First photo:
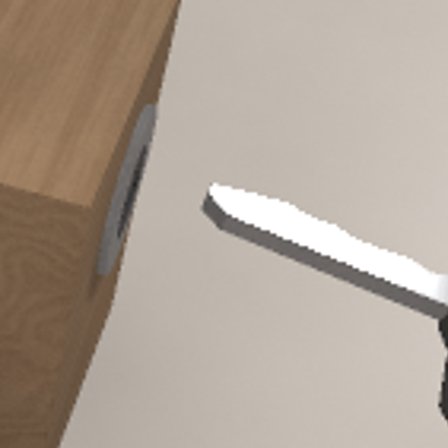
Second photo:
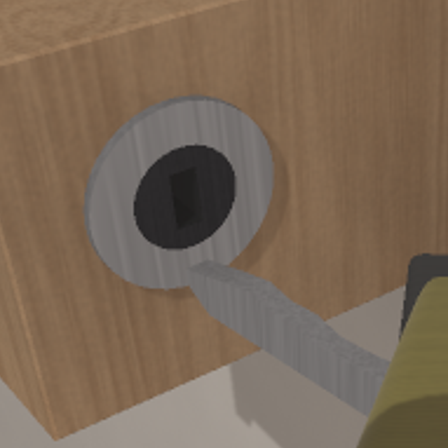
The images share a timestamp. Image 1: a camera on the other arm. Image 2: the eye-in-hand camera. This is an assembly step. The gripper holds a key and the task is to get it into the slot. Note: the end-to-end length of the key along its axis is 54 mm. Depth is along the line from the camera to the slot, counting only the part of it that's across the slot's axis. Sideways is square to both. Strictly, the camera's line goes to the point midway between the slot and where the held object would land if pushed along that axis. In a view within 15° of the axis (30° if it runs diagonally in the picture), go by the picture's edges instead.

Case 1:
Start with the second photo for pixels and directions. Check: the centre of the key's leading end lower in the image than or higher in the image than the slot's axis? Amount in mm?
lower, 5.0 mm
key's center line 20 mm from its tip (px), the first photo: (355, 258)
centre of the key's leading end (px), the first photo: (206, 196)
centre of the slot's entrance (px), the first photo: (131, 192)
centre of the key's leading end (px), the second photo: (197, 271)
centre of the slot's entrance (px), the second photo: (186, 198)
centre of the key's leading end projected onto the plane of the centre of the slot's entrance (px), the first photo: (133, 176)
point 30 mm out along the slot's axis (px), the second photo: (349, 337)
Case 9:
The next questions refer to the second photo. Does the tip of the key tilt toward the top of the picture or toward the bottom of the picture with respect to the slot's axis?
down
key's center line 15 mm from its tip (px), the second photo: (298, 335)
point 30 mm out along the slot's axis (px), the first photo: (360, 255)
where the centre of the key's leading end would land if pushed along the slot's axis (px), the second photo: (151, 229)
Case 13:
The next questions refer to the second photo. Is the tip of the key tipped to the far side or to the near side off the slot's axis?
near side
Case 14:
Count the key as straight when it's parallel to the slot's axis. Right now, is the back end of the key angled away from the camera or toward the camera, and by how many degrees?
Away from the camera, 5 degrees
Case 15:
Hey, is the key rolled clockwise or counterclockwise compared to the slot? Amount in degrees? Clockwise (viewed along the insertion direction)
clockwise, 3°
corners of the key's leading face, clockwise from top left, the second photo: (186, 269), (207, 259), (208, 274), (188, 284)
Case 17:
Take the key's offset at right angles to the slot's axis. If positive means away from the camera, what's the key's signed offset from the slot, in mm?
-0.7 mm
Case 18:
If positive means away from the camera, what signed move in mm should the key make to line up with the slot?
+0.7 mm
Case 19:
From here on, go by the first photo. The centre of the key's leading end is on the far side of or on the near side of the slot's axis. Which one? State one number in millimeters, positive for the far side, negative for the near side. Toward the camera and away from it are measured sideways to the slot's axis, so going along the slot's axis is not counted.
-4.7
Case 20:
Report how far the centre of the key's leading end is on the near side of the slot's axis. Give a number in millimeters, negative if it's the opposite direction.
4.7
